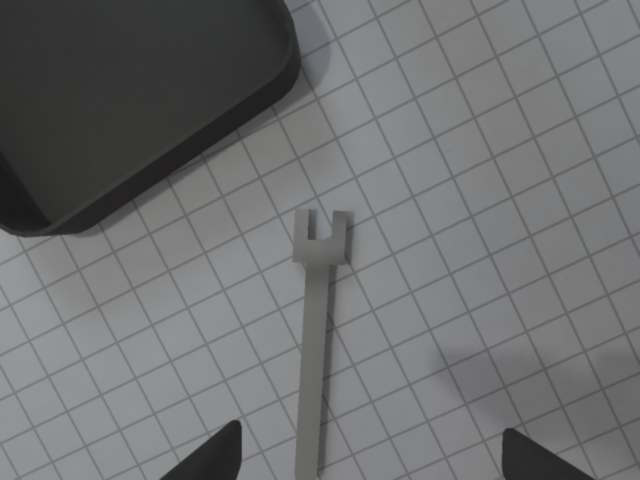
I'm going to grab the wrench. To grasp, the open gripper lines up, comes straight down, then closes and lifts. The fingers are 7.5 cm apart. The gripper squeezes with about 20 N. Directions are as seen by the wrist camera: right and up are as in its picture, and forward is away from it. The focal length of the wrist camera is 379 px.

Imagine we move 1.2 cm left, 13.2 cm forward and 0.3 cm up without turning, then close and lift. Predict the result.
It's held firmly, and lifts cleanly.

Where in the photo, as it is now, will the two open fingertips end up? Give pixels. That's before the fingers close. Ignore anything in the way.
(265, 327) and (383, 329)

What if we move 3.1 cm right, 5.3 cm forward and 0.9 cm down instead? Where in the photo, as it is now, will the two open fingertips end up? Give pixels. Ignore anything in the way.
(339, 399) and (516, 403)

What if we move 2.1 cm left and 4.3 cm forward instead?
(211, 386) and (396, 390)

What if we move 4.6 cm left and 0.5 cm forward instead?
(95, 432) and (339, 440)
